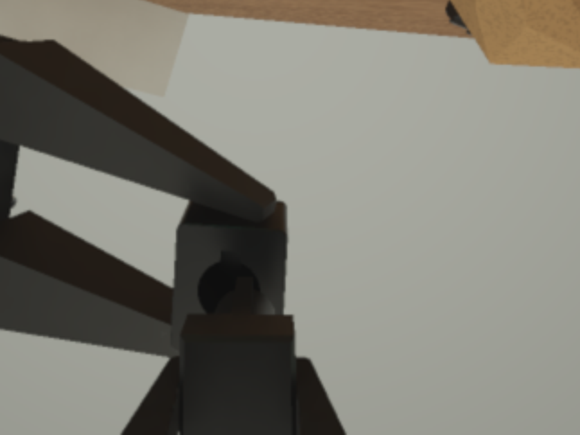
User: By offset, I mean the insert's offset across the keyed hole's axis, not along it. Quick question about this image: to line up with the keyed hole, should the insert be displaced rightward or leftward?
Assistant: It should be displaced leftward.
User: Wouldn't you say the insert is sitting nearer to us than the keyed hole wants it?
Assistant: No
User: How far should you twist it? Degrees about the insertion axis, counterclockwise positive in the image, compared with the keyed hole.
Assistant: -3
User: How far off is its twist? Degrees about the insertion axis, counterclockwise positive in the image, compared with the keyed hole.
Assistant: +3
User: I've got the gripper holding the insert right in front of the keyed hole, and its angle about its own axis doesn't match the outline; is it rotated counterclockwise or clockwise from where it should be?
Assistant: It's rotated 3° counterclockwise from where it should be.
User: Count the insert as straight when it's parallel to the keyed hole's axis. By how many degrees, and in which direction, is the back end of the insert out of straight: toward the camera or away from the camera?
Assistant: 10°, toward the camera
